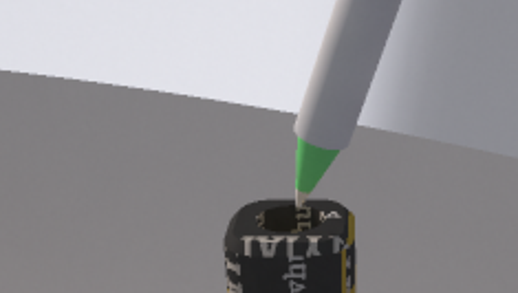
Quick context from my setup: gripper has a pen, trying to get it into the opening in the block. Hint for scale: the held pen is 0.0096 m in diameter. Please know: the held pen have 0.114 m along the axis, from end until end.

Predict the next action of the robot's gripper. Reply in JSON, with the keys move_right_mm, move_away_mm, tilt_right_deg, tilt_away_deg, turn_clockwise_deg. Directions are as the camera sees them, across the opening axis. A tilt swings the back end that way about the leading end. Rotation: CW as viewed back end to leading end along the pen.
{"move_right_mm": -1.5, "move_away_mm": 4.3, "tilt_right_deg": -18, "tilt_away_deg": 8, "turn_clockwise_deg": 0}
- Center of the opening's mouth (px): (290, 218)
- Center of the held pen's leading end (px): (298, 205)
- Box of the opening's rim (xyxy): [255, 205, 324, 232]
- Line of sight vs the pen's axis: 61 degrees
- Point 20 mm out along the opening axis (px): (285, 111)
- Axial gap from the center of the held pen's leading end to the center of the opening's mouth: 4.1 mm
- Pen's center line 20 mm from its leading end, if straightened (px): (294, 94)
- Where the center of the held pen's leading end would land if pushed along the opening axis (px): (298, 227)
